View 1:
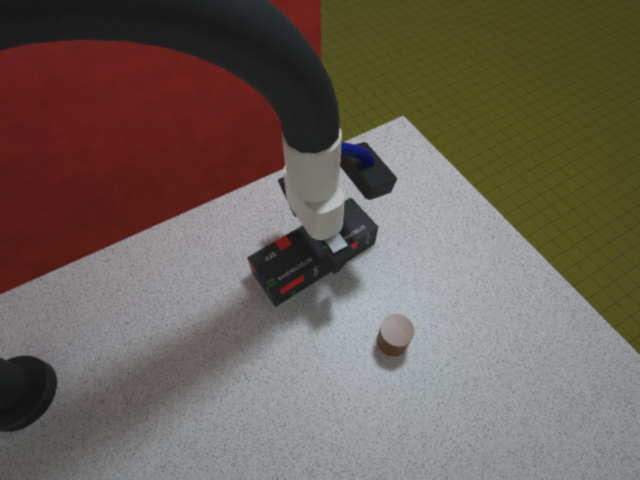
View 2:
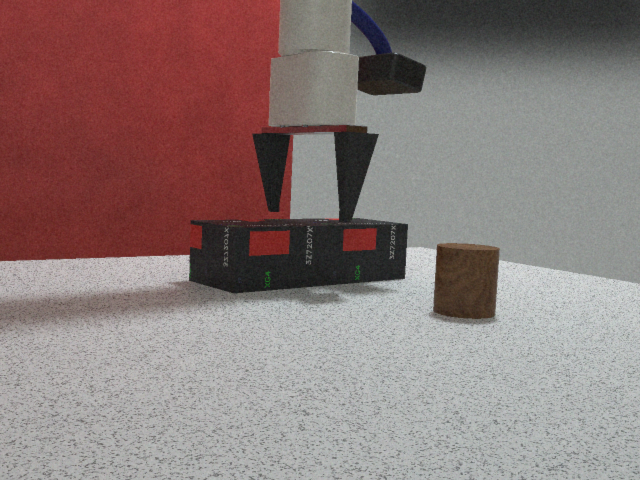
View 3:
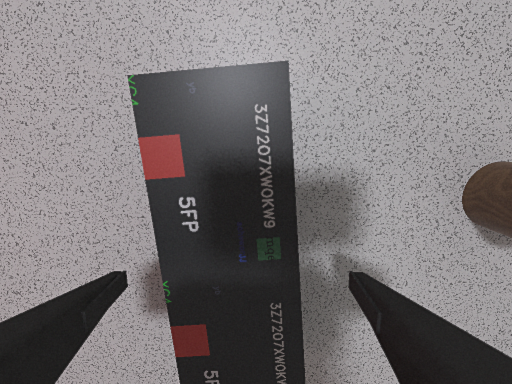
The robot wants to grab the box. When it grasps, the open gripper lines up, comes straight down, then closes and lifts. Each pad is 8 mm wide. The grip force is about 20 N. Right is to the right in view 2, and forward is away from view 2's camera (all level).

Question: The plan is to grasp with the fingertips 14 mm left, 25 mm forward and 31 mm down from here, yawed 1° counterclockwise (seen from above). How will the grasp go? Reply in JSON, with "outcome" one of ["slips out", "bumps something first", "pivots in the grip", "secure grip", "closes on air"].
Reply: {"outcome": "bumps something first"}
